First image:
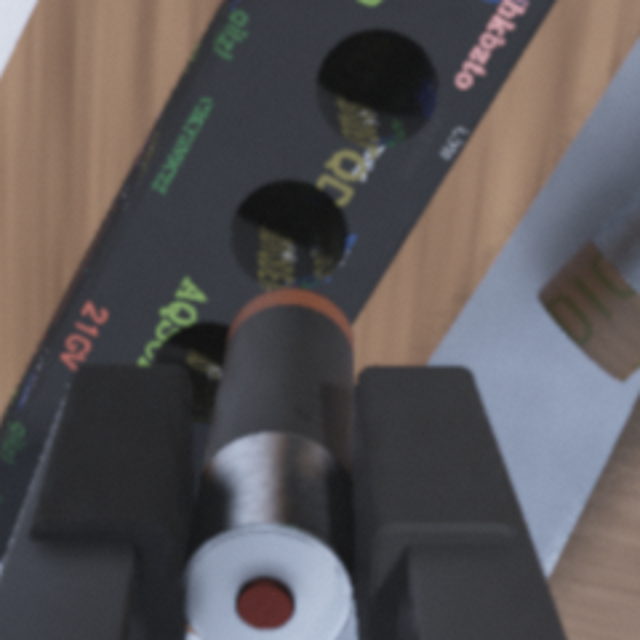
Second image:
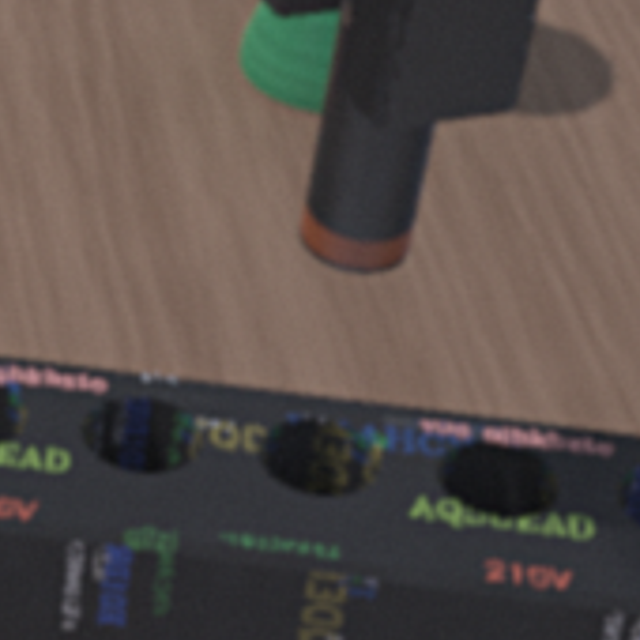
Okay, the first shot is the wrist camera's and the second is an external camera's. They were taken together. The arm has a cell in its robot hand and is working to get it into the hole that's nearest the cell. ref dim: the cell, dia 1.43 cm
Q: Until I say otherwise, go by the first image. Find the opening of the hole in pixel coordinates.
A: x=289, y=236
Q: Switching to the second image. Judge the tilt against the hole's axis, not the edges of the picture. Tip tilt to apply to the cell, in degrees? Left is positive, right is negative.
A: -2.4°
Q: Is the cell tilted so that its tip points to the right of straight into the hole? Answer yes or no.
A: no
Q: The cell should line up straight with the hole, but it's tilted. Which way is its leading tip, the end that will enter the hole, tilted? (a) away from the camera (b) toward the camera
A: a
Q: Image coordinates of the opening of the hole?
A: x=318, y=456
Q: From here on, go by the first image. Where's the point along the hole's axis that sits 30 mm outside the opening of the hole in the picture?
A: x=291, y=320
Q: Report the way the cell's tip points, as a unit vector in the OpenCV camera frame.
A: [0.06, -0.49, 0.87]
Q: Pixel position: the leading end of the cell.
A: x=291, y=343
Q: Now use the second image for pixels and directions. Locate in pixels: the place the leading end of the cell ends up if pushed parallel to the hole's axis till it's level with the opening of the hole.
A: x=322, y=456
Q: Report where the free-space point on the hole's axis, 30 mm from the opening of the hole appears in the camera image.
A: x=345, y=276
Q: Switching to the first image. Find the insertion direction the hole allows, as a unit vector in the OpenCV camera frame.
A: [0.00, -0.47, 0.88]
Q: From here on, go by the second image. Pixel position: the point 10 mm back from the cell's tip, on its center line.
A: x=366, y=179
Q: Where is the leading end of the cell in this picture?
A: x=354, y=241
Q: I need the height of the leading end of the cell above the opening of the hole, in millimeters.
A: 35.5
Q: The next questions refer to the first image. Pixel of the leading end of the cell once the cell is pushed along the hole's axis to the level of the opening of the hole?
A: x=289, y=239
